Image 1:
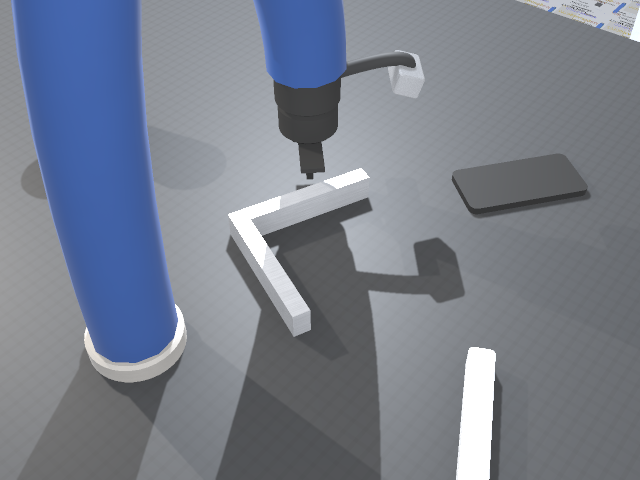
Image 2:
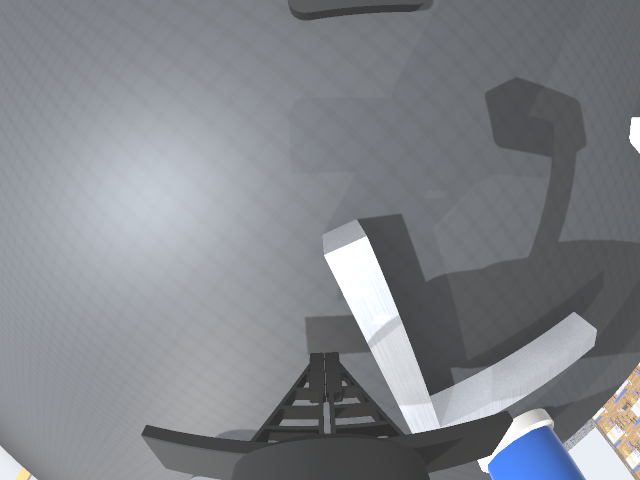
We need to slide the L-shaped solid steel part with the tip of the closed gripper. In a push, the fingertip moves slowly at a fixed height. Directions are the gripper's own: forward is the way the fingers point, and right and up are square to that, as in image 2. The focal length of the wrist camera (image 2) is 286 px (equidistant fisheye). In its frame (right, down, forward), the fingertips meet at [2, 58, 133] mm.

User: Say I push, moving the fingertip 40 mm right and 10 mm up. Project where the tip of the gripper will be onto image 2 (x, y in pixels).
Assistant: [404, 336]

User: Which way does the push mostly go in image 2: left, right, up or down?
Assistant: right

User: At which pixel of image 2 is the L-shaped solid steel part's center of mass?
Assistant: [464, 370]

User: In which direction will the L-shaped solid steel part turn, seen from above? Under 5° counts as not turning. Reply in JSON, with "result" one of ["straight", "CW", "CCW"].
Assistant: {"result": "CW"}
